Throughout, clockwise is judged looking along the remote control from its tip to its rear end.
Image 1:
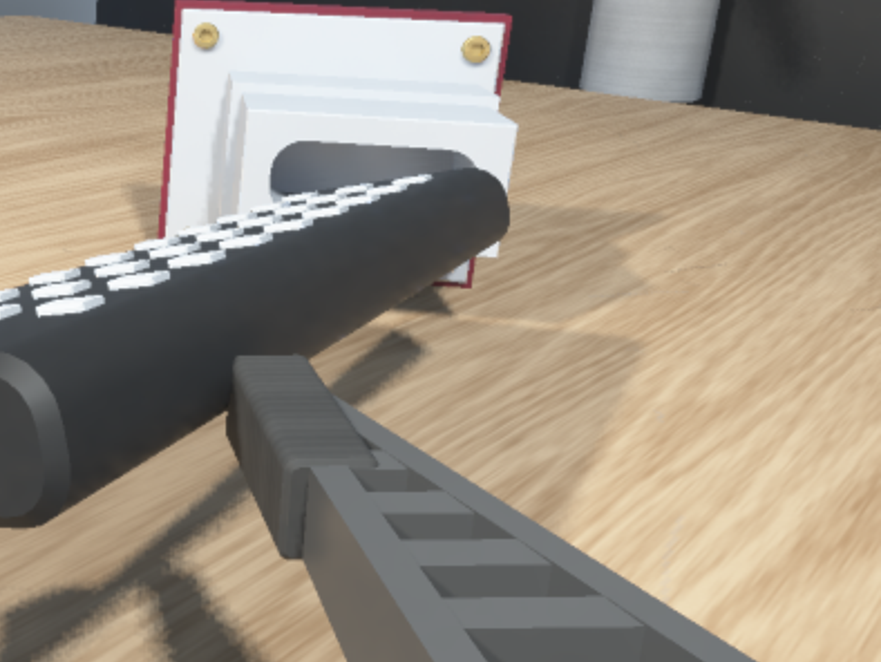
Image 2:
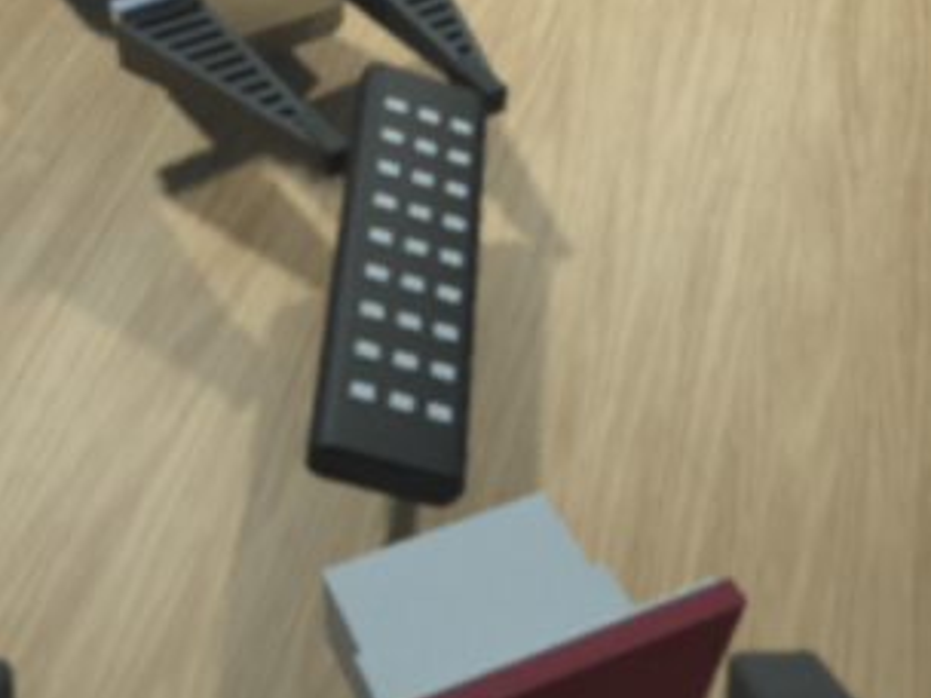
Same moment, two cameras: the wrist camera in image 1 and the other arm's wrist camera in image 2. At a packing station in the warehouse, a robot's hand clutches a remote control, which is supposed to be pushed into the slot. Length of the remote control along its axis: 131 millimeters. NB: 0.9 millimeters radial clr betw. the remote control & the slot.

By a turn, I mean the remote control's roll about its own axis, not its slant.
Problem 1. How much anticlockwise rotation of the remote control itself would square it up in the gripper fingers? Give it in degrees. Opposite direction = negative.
13
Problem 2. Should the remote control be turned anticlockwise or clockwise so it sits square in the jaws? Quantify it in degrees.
anticlockwise, 13°
